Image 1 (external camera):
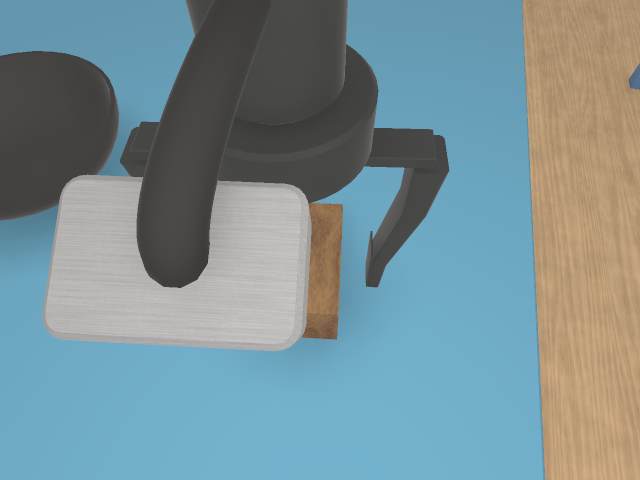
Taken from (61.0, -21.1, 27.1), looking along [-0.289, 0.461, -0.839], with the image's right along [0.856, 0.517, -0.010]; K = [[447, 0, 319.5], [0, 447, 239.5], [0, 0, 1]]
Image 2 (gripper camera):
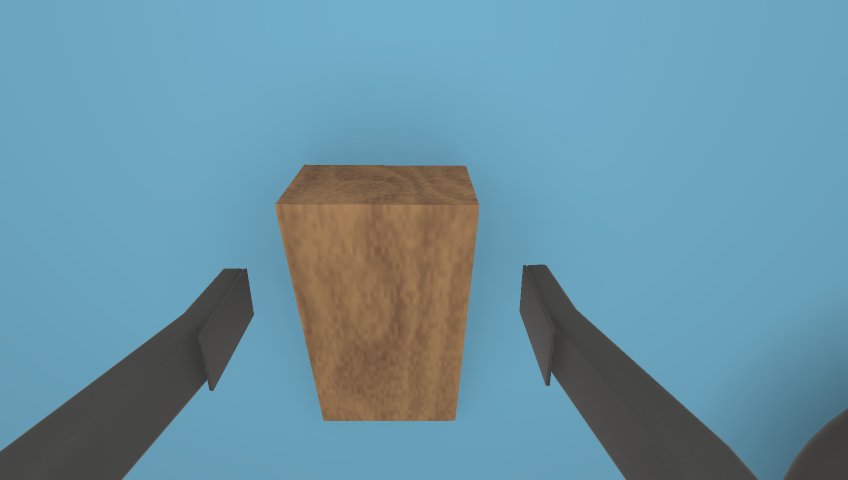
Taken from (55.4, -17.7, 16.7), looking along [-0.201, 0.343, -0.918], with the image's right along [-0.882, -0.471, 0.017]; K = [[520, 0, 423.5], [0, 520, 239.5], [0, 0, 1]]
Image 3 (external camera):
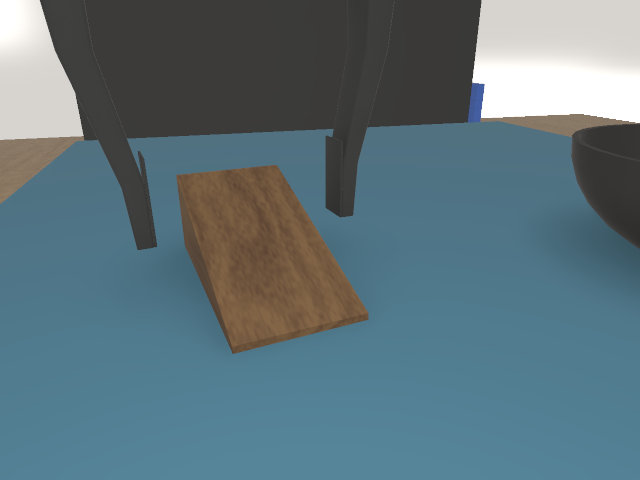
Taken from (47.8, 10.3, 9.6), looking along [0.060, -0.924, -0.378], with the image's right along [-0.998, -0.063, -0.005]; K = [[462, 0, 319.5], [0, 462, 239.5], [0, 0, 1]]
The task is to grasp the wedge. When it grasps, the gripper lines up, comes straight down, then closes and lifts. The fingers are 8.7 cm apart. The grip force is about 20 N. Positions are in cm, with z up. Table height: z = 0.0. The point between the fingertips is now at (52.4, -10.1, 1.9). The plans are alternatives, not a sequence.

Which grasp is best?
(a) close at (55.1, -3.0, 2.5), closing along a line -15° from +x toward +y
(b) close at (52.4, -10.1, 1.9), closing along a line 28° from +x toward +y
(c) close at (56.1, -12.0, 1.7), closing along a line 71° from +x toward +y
(b)
